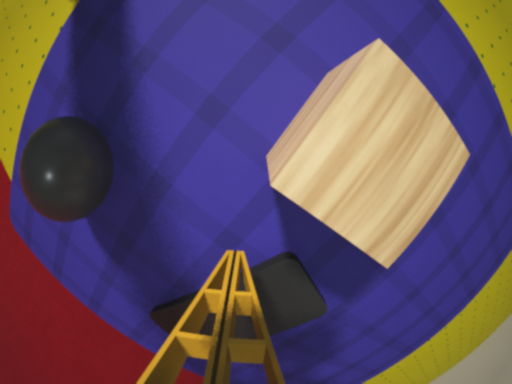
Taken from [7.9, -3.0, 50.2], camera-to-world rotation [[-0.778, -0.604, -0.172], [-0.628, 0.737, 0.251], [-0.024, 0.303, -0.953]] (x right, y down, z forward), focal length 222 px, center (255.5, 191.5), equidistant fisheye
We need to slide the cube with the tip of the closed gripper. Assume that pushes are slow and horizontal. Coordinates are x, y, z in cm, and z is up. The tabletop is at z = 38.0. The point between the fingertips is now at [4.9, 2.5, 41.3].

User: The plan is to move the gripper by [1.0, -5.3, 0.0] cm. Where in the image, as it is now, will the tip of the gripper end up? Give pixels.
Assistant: [294, 157]

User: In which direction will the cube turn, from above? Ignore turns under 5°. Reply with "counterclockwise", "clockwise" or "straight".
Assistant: clockwise

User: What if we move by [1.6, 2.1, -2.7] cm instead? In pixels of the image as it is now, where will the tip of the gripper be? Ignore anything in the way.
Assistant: [199, 239]
